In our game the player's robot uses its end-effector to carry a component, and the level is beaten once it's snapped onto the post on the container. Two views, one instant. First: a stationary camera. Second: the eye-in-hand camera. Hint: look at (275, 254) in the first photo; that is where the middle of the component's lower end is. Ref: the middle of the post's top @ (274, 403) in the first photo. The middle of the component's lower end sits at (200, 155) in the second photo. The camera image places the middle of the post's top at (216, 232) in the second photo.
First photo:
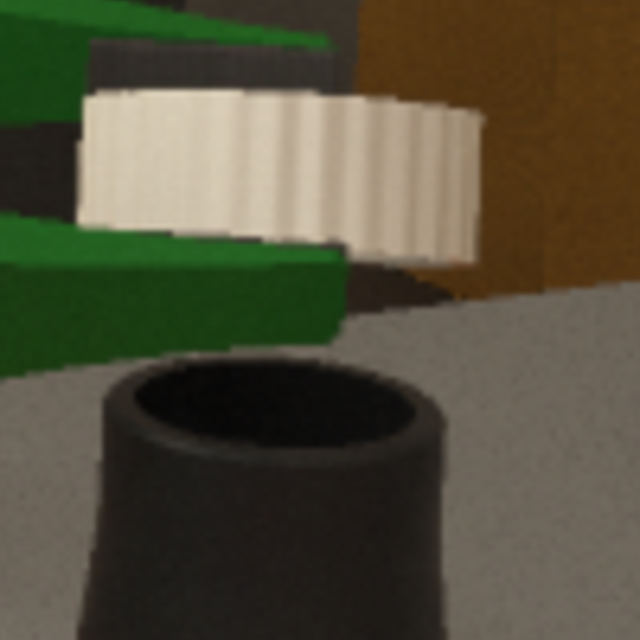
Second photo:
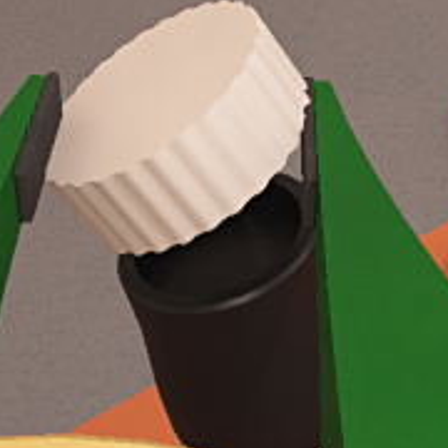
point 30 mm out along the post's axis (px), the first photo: (288, 136)
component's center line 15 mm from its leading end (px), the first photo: (281, 115)
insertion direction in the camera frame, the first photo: [-0.04, 0.98, 0.17]
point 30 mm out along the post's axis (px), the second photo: (165, 94)
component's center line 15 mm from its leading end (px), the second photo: (149, 91)
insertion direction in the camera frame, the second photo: [0.26, 0.83, 0.50]
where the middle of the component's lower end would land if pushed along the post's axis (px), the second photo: (228, 233)
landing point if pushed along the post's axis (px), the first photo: (267, 409)
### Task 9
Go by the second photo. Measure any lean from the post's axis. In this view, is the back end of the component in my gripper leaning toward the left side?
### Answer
Yes
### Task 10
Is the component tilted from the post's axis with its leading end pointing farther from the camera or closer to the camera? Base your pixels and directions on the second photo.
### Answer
closer
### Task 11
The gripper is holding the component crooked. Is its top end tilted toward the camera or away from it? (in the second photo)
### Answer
away
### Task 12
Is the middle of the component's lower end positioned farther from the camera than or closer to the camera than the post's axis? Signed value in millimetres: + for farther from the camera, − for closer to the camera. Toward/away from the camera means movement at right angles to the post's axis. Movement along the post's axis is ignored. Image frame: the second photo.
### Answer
-1
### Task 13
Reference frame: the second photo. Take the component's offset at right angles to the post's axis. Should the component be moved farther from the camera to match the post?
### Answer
Yes
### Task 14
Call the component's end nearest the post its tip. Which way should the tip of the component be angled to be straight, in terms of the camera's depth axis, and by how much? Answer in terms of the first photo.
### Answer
Away from the camera, 17°
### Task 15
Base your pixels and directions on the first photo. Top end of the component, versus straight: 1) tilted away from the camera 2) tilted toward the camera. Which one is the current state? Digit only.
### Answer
1
